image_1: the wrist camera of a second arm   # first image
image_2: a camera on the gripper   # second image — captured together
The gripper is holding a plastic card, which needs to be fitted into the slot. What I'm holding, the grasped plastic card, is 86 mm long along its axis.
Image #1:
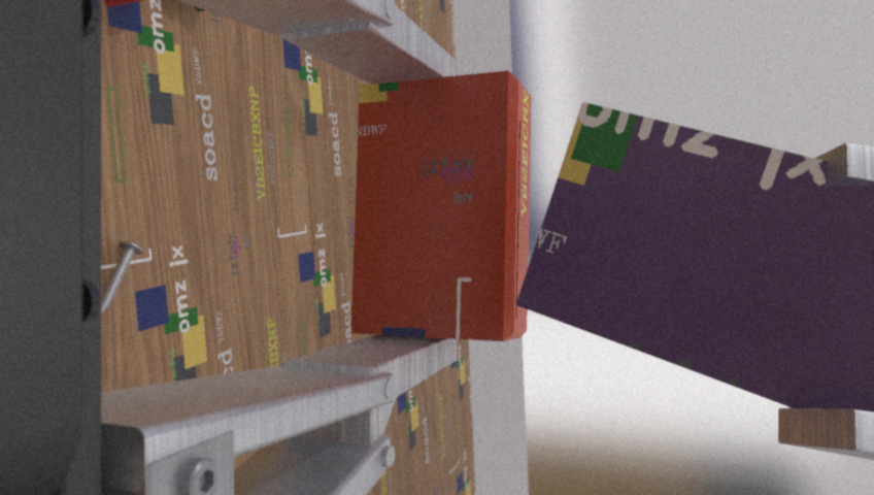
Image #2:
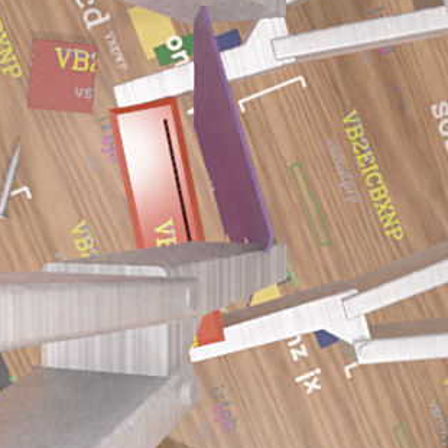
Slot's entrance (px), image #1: (518,218)
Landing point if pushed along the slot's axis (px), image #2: (217,212)
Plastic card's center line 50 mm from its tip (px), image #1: (755,268)
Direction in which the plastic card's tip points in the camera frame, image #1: [-0.88, -0.31, 0.36]
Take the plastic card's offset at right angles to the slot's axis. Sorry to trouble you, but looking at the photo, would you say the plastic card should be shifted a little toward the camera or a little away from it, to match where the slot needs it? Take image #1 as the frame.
away
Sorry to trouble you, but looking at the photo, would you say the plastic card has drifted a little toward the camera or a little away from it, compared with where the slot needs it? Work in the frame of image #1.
toward
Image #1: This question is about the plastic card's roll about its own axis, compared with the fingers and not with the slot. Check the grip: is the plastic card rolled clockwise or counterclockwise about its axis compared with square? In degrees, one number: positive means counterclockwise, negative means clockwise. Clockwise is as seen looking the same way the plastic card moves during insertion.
15
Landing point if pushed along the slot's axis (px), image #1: (509,205)
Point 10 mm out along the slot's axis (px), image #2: (185,213)
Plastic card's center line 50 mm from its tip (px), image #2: (226,160)
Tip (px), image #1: (548,205)
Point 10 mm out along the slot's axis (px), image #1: (554,218)
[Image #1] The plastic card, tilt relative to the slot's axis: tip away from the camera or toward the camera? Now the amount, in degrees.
Away, 2 degrees
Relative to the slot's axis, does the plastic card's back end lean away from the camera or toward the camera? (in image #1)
Toward
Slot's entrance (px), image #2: (183,211)
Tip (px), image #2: (220,214)
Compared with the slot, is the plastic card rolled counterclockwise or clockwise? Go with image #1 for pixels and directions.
Counterclockwise
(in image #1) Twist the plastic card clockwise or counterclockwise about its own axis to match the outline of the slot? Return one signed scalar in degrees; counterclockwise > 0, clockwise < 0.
-3
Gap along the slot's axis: 10.2 mm
